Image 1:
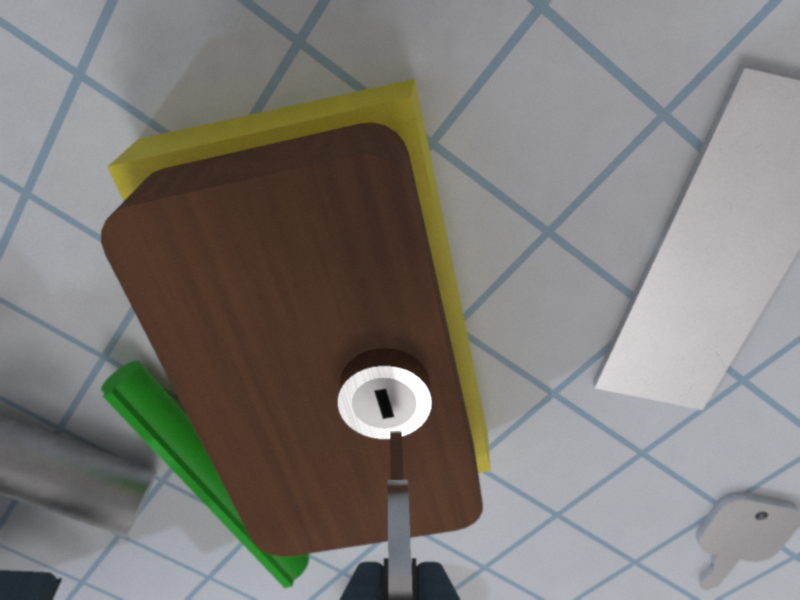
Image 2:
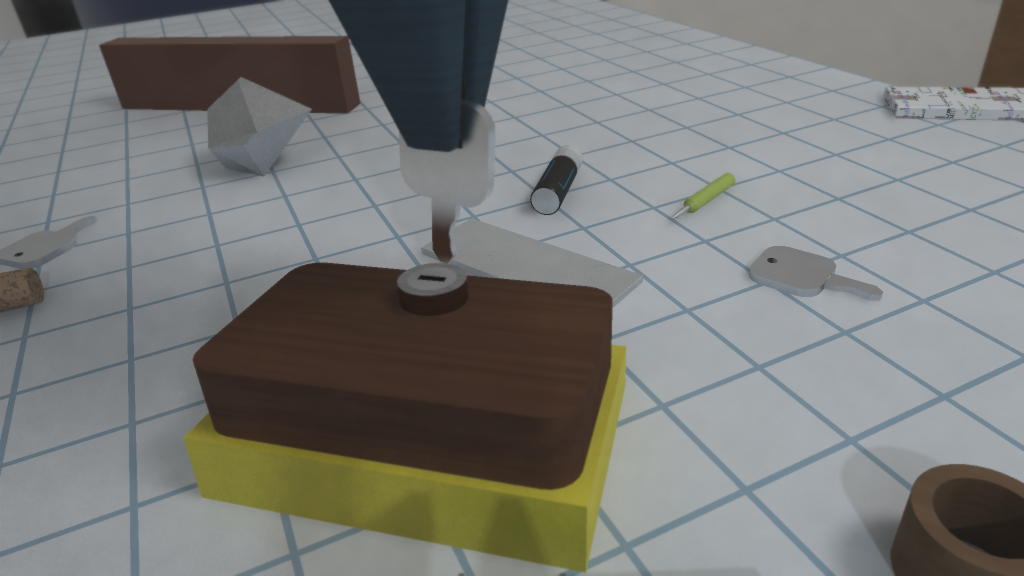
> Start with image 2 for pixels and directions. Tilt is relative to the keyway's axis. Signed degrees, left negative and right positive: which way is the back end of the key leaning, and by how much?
+5°

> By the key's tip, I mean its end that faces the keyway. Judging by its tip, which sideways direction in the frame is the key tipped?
Left

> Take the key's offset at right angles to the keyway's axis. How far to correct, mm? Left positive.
4.5 mm

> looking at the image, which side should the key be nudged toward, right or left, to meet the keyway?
left

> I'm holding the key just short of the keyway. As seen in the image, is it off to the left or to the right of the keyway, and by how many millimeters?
To the right, 4.5 mm

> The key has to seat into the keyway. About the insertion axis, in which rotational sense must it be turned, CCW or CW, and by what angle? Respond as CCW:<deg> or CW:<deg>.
CCW:13

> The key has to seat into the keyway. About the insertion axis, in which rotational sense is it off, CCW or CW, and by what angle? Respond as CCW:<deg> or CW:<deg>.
CW:13

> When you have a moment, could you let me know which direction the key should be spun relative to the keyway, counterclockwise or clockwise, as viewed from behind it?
Counterclockwise

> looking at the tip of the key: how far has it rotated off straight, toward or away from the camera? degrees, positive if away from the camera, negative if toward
+2°

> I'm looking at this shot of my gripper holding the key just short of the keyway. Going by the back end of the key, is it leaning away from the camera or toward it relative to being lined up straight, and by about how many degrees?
Toward the camera, 2°

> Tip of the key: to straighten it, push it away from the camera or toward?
Toward
